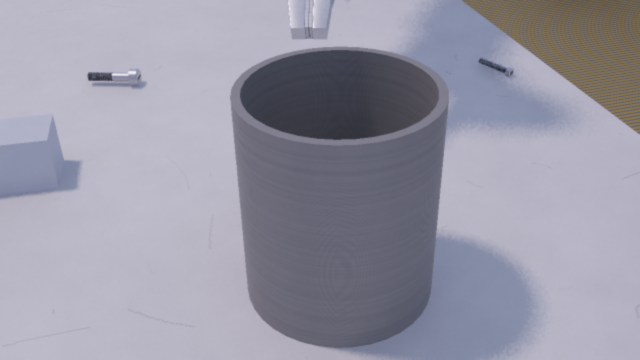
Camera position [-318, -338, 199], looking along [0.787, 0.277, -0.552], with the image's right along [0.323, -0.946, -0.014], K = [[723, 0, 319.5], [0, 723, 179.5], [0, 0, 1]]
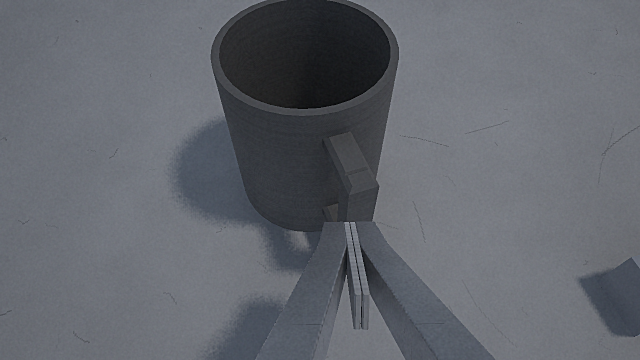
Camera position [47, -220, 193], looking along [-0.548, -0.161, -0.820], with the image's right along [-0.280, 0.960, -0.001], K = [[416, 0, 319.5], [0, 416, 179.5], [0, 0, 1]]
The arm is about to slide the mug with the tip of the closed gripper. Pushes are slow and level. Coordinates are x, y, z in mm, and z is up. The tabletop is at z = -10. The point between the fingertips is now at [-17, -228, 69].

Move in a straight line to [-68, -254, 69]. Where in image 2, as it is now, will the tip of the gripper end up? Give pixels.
[320, 112]

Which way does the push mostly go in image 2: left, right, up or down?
up

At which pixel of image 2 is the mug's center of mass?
[311, 138]

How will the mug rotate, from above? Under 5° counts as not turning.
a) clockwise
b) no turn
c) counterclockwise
b

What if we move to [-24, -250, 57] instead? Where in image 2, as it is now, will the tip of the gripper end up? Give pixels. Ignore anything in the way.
[295, 219]

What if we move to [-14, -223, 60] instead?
[361, 260]

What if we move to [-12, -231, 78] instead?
[339, 233]

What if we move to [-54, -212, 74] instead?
[417, 153]

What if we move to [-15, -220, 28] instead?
[363, 291]

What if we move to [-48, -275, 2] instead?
[270, 221]

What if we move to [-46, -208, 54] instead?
[415, 203]

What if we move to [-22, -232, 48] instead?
[339, 248]
